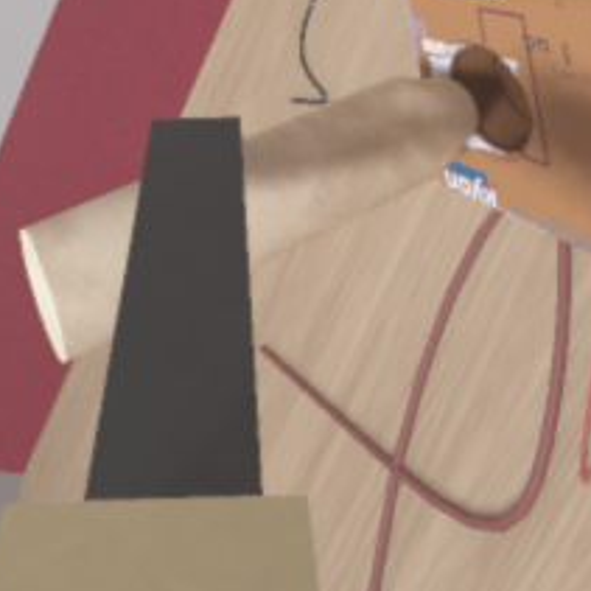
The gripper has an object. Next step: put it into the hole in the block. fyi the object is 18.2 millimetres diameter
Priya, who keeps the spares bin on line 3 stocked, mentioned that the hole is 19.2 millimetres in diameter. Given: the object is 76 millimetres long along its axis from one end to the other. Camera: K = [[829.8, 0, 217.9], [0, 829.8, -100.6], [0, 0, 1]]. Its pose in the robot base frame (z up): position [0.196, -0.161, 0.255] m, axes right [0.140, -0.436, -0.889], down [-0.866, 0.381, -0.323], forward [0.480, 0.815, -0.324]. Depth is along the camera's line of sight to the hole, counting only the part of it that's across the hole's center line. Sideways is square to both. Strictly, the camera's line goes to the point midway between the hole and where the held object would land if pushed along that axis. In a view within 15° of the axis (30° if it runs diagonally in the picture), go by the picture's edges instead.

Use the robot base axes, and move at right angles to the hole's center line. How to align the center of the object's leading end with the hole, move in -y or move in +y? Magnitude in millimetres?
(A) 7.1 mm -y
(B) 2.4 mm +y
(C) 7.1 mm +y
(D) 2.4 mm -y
A
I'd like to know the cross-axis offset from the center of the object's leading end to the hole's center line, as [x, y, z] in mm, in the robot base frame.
[-0.6, -7.1, 0.7]
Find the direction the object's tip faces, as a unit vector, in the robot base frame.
[0.53, -0.13, -0.84]
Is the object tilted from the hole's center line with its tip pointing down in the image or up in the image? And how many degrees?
0.0°
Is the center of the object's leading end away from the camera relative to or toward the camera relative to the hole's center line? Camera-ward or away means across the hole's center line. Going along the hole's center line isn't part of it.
away
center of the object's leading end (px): (457, 106)
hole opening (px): (482, 100)
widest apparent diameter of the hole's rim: 119 px
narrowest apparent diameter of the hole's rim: 68 px
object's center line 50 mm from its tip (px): (209, 218)
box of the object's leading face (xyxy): [437, 79, 477, 133]
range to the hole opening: 15.2 cm
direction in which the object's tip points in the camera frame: [0.88, -0.24, 0.42]
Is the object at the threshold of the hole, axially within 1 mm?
yes
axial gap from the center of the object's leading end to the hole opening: 0.1 mm
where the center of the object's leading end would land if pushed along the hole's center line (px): (457, 106)
